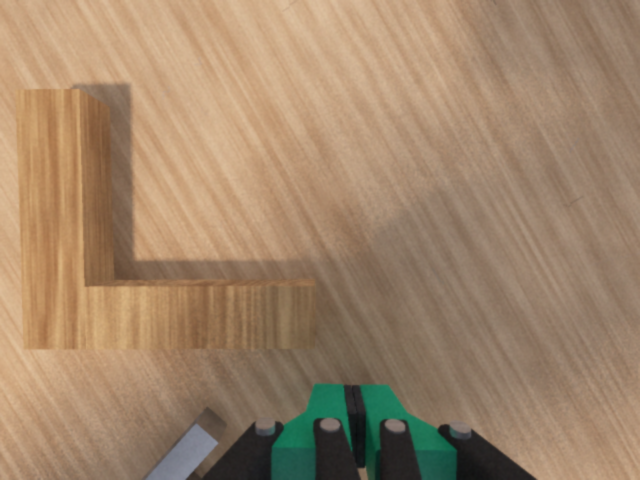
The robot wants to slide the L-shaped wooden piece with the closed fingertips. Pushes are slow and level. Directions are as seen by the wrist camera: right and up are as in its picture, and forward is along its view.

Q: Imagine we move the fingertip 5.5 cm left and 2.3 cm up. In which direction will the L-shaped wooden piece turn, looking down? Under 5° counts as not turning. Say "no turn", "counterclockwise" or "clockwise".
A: no turn
